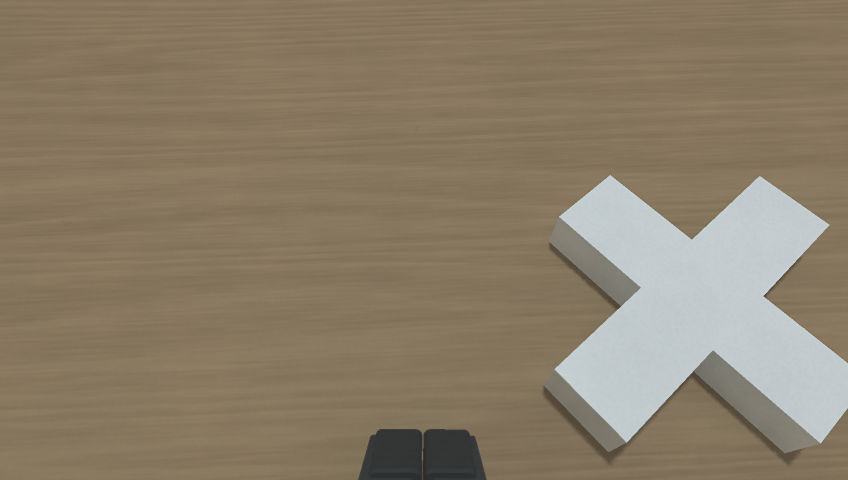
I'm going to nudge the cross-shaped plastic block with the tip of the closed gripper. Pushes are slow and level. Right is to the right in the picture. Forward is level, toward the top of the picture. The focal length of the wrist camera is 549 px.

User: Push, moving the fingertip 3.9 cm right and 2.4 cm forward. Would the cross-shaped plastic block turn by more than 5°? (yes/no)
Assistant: no

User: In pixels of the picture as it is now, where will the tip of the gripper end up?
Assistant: (595, 363)

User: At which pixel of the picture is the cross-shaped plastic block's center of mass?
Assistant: (690, 302)
